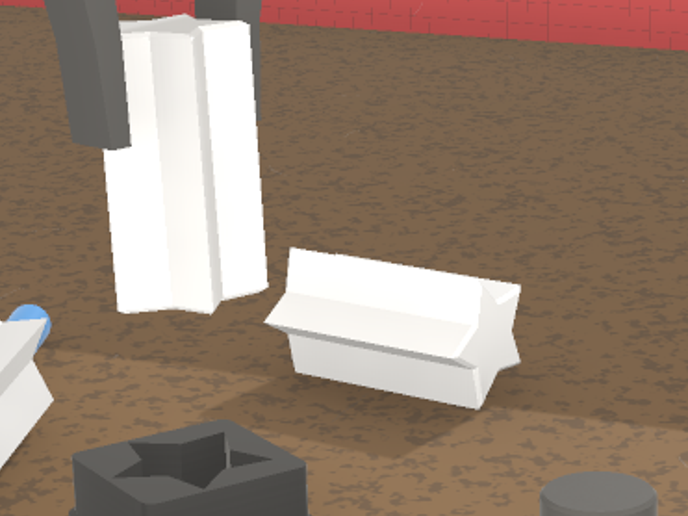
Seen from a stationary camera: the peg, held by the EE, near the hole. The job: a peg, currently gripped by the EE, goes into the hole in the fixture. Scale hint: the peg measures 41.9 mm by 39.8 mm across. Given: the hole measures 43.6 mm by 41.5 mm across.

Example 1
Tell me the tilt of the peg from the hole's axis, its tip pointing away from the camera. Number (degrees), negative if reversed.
-2
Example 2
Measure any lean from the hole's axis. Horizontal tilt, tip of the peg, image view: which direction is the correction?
Left
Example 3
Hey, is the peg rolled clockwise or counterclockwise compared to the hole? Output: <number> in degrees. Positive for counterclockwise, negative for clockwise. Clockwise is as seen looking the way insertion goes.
+9
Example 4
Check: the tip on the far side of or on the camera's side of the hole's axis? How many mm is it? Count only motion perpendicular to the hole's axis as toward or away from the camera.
Far side, 12.6 mm
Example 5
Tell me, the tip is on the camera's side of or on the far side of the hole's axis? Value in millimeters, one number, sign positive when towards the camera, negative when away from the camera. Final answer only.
-12.6
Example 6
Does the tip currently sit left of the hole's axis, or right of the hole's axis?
Right
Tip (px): (186, 297)
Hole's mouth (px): (188, 459)
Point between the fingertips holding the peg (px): (168, 131)
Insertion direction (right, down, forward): [0.01, 0.95, 0.32]
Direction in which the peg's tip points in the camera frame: [0.04, 0.95, 0.30]
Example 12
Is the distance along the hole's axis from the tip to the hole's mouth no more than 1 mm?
No
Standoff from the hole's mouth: 41.6 mm
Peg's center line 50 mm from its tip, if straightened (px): (176, 114)
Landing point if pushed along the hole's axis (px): (193, 443)
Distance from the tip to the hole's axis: 12.7 mm
